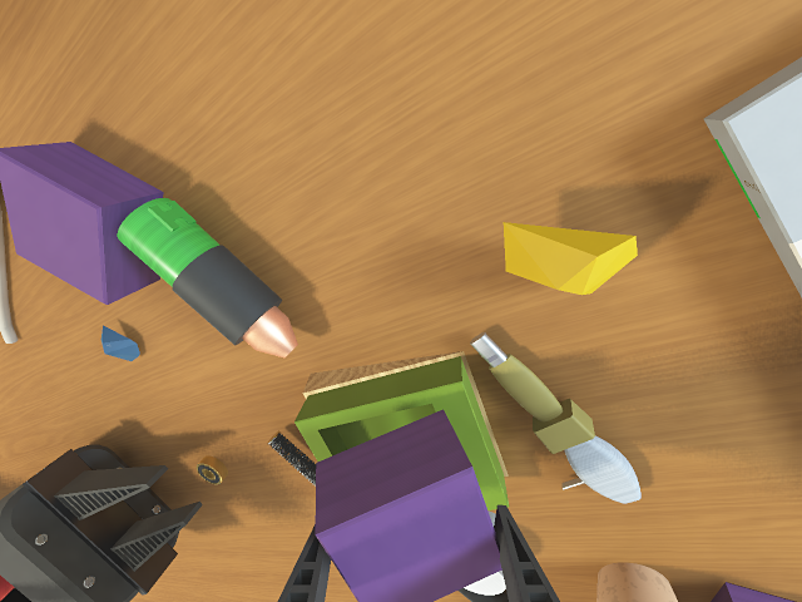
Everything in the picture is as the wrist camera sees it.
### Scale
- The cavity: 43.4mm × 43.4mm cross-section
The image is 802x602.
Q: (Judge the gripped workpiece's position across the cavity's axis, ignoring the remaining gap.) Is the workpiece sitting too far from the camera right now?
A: No

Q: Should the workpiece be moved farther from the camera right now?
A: Yes

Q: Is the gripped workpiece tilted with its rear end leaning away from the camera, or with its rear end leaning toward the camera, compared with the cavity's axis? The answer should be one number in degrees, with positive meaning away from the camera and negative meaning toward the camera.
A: -6

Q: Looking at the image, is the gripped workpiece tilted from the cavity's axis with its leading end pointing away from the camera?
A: Yes

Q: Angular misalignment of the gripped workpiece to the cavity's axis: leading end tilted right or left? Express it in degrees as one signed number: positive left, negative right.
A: 17

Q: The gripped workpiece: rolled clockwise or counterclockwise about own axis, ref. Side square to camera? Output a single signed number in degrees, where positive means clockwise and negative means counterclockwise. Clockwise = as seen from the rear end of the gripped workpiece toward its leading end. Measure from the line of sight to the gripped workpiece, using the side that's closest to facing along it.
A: -8

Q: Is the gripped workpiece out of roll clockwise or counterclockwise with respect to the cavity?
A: Clockwise

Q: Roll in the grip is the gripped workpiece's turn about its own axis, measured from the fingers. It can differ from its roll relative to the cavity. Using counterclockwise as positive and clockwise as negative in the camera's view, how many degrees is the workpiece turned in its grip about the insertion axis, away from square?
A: +19°

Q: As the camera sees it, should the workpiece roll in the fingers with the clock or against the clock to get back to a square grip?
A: with the clock

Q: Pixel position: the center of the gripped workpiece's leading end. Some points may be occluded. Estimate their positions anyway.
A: (401, 480)

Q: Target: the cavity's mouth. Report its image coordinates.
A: (395, 462)

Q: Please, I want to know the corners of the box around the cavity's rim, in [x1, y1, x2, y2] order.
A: [317, 403, 470, 511]

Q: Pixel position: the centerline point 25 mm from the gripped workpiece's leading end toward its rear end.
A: (420, 553)

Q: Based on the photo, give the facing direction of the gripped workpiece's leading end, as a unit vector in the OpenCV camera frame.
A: [-0.20, -0.33, 0.92]

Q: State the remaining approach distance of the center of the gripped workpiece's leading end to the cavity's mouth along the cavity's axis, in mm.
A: 12.6 mm

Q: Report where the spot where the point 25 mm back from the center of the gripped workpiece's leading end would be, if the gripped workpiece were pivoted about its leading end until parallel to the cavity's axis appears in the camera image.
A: (391, 559)

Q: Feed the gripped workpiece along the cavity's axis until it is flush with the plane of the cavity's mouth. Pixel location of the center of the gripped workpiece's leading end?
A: (405, 450)
